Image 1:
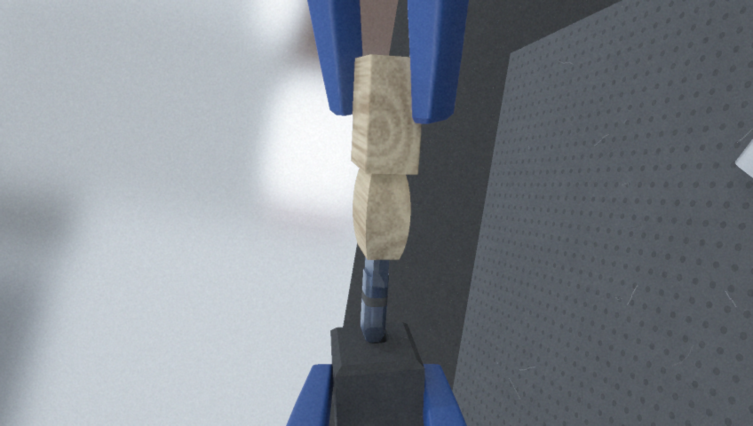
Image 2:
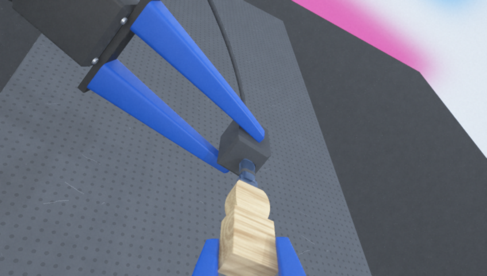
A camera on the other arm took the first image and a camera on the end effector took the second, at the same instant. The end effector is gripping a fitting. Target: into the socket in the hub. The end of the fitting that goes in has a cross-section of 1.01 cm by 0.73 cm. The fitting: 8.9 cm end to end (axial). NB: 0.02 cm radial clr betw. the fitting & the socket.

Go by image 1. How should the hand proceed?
Tilt the fitting's back end 4° left and 4° to the near side, pivoting on its tip. Roll it 4° clockwise, as seen from its back end. Shift the fitting 1.5 mm right and 2.3 mm to the far side. Then guide it straight in.
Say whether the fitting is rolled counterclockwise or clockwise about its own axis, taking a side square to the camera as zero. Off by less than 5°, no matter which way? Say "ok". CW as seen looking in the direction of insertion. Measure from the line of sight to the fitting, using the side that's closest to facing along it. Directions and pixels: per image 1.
counterclockwise
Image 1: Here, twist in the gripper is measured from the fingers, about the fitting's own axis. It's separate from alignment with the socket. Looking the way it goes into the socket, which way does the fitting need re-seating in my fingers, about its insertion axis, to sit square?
Counterclockwise
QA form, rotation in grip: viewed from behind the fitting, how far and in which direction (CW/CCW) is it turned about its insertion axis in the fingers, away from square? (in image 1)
32° CW
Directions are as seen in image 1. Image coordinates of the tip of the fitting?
x=372, y=337
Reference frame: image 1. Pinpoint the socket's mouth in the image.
x=376, y=334
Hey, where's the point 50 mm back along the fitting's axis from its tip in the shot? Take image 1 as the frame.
x=381, y=188
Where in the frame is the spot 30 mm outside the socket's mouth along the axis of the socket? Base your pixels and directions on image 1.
x=375, y=251
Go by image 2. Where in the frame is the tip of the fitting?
x=246, y=162
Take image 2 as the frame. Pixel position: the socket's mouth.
x=247, y=165
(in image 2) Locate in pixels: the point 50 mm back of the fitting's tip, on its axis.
x=247, y=213
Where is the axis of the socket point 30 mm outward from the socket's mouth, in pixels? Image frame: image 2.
x=248, y=189
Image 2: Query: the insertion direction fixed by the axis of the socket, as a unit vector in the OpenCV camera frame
[0.00, -0.44, 0.90]
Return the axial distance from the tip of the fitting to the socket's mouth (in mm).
0.5 mm
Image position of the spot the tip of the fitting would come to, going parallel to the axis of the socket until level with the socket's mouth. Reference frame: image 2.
x=246, y=162
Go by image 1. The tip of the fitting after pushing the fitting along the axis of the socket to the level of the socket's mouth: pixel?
x=372, y=338
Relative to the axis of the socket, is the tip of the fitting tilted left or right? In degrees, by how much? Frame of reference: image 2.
0°
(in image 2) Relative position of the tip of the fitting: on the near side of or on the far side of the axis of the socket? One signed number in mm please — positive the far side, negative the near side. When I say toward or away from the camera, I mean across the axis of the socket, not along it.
-2.6
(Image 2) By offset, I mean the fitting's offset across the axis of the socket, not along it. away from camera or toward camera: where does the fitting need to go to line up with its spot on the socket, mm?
away from camera, 2.6 mm
